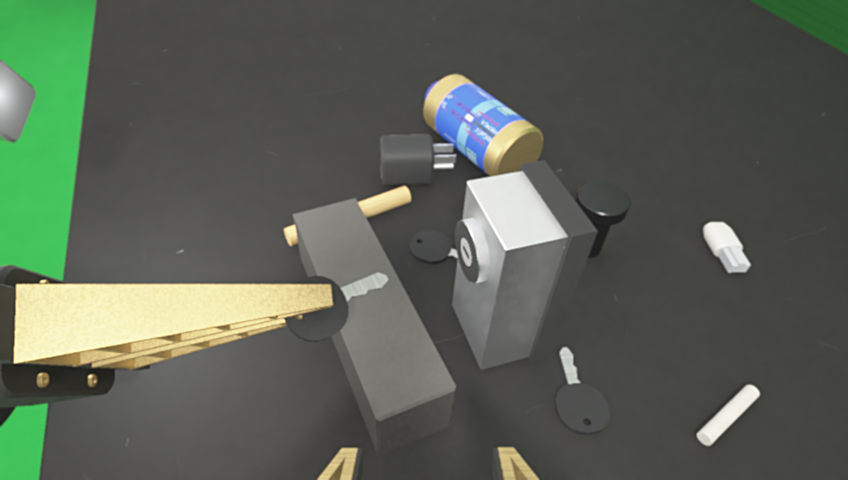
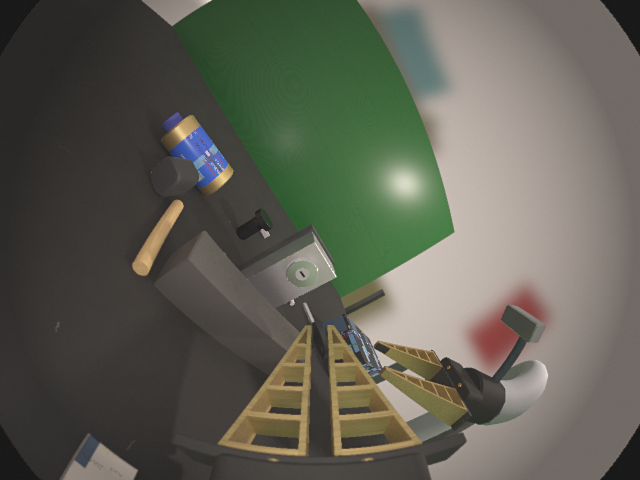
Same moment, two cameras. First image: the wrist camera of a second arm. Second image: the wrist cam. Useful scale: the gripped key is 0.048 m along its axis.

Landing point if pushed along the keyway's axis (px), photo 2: [301, 277]

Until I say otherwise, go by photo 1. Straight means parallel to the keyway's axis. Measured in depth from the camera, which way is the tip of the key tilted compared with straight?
Away from the camera

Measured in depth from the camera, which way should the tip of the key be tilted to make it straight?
Toward the camera
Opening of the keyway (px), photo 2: [302, 274]

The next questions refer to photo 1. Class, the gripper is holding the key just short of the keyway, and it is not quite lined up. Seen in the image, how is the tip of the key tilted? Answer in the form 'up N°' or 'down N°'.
up 9°
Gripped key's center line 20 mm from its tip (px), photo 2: [312, 323]

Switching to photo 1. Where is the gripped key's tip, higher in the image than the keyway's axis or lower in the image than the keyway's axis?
Lower
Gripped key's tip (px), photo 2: [303, 303]
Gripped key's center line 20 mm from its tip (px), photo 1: [347, 294]
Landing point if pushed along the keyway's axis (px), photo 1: [467, 260]
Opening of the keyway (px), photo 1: [466, 252]
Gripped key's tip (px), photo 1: [386, 278]

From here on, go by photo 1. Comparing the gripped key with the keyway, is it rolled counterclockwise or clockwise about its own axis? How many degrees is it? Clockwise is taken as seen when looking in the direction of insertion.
Unclear from this view: probably between 51 degrees clockwise and 22 degrees clockwise. I'd look again from closer, or from another side.
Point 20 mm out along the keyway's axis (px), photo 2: [303, 286]
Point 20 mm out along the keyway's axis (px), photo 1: [425, 260]

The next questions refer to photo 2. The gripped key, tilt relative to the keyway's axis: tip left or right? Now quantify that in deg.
Left, 14 degrees
